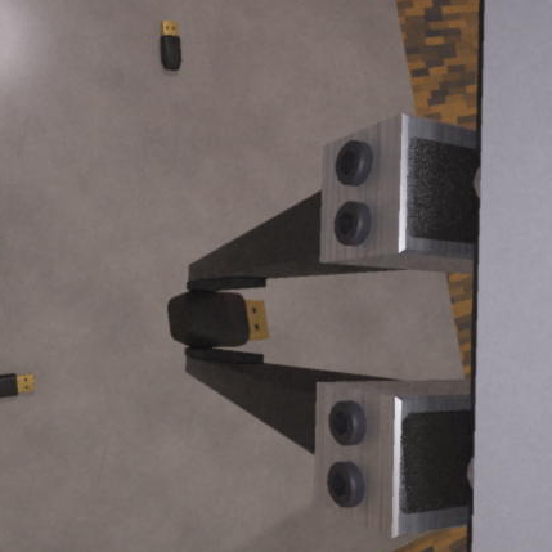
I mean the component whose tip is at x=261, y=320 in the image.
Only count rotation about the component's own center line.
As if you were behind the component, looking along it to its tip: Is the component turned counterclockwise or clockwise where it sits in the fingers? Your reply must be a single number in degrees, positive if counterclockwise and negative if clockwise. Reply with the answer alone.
13.6
